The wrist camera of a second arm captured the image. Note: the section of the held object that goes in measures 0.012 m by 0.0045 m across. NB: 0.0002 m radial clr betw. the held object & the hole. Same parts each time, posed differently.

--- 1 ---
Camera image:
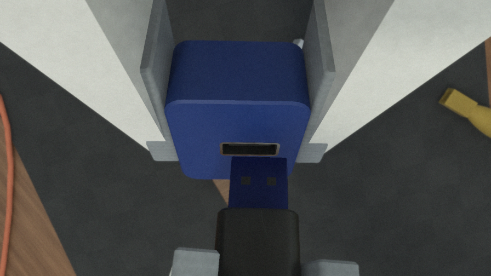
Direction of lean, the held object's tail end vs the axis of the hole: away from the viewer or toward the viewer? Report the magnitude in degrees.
1 degree away
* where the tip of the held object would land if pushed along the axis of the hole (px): [258, 146]
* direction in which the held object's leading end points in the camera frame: [0.04, -0.86, 0.51]
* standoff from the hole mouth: 3.8 mm

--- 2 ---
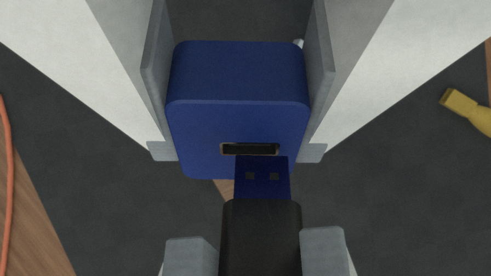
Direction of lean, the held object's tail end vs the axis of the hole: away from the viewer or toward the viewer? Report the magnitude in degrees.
7 degrees toward
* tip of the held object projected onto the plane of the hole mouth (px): [261, 153]
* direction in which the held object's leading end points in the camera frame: [0.02, -0.78, 0.63]
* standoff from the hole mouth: 1.8 mm

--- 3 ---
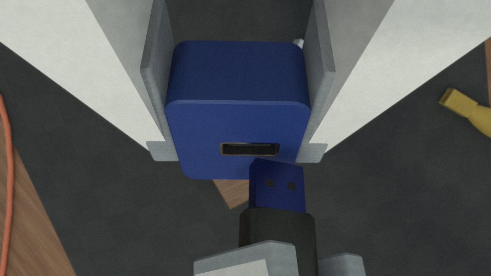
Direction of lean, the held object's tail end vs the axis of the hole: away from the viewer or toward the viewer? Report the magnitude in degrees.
0 degrees
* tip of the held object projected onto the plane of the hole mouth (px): [275, 157]
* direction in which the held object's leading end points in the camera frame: [0.03, -0.85, 0.52]
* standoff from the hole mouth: 2.2 mm

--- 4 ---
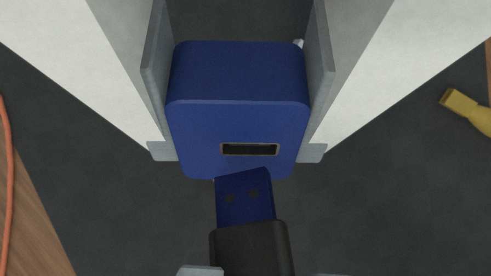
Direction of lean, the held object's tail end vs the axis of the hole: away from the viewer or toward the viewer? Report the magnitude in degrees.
1 degree away
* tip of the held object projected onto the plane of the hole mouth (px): [242, 152]
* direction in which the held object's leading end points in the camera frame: [-0.10, -0.86, 0.50]
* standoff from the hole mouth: 5.9 mm

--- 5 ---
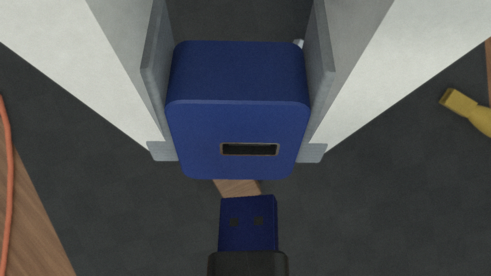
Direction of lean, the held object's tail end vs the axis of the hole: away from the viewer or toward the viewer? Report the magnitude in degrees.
0 degrees
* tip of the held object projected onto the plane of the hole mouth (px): [248, 157]
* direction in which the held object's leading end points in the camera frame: [0.02, -0.85, 0.52]
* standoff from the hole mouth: 10.8 mm

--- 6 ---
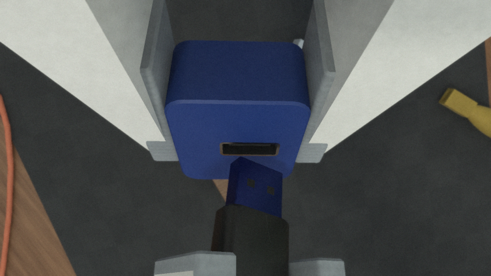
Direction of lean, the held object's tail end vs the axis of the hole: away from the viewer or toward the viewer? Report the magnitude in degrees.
4 degrees toward
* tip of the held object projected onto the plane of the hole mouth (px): [256, 156]
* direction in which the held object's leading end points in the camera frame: [0.08, -0.82, 0.57]
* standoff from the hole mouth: 3.1 mm

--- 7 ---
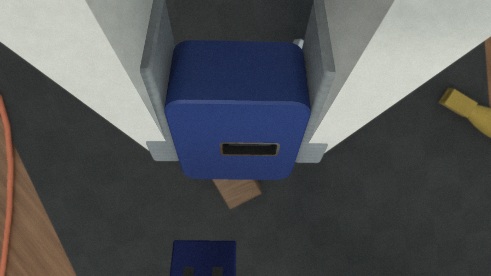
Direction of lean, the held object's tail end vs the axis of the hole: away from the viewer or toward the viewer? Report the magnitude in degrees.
1 degree away
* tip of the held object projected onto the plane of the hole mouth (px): [211, 148]
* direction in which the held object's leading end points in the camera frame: [0.00, -0.86, 0.51]
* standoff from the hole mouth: 21.4 mm

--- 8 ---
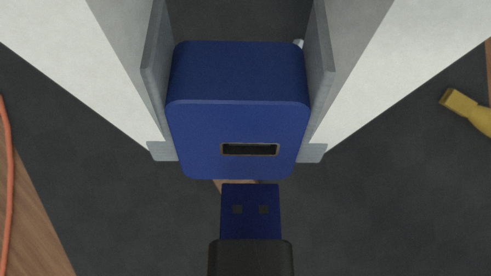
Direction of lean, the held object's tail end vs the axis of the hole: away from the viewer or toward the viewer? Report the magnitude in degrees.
0 degrees
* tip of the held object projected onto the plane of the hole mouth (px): [249, 149]
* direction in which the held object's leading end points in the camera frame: [0.00, -0.85, 0.52]
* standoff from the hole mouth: 9.4 mm
